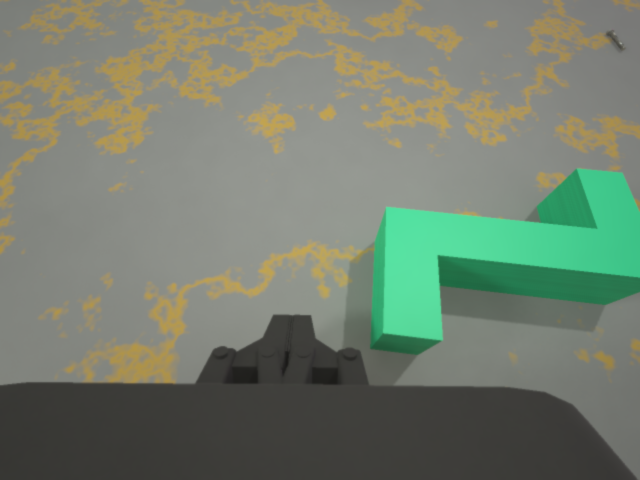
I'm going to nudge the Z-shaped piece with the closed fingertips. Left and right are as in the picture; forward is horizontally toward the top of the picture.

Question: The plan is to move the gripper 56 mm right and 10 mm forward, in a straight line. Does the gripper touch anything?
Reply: Yes

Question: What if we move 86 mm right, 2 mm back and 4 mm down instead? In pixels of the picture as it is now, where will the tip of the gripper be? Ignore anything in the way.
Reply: (499, 336)

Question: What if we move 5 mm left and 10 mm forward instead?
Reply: (282, 305)

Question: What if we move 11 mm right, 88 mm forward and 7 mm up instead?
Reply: (319, 155)

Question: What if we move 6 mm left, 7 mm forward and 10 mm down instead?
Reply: (281, 317)
